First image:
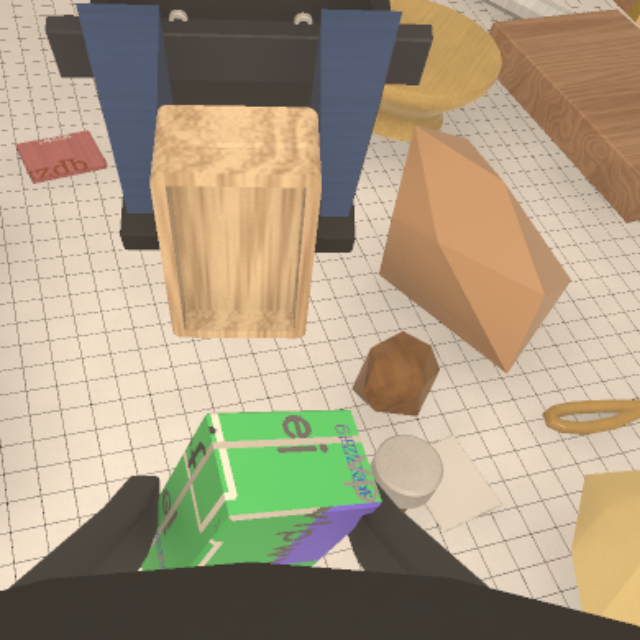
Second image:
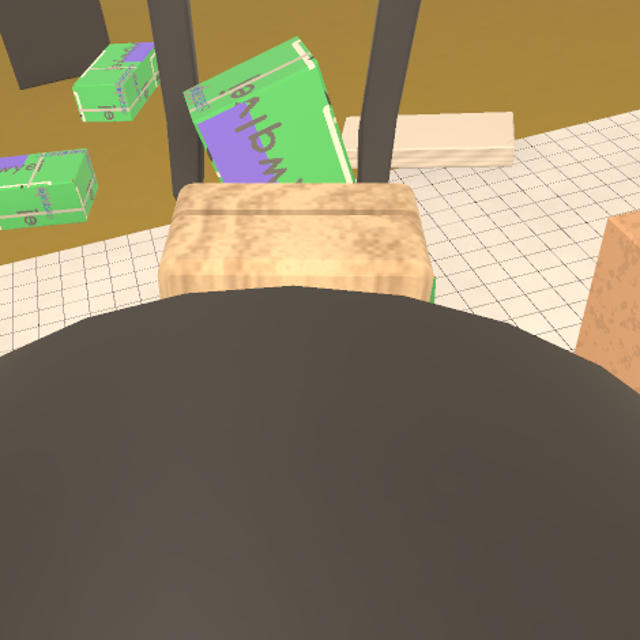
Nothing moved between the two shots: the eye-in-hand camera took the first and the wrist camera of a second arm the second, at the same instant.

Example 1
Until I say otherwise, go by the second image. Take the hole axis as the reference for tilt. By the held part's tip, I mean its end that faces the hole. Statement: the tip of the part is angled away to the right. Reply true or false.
true
